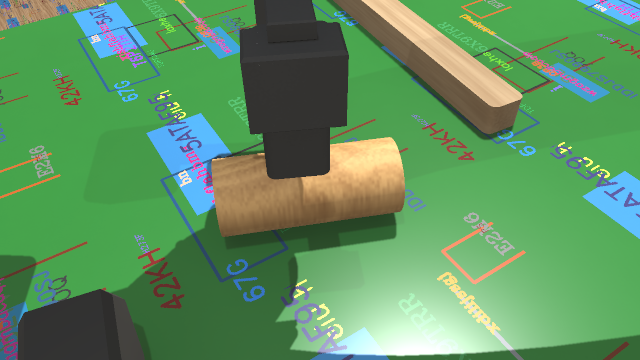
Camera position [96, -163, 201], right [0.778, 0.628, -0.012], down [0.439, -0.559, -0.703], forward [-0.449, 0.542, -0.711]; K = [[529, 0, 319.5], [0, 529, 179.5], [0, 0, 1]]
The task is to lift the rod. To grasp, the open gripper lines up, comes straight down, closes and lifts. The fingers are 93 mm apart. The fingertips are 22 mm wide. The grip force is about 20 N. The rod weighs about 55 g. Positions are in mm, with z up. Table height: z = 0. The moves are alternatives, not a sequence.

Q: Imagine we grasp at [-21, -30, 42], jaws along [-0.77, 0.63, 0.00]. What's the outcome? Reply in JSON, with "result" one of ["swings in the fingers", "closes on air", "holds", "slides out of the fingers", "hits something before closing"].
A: {"result": "closes on air"}

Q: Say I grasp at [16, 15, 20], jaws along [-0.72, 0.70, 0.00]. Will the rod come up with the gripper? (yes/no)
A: no

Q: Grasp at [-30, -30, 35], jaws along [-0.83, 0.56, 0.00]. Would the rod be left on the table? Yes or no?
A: Yes
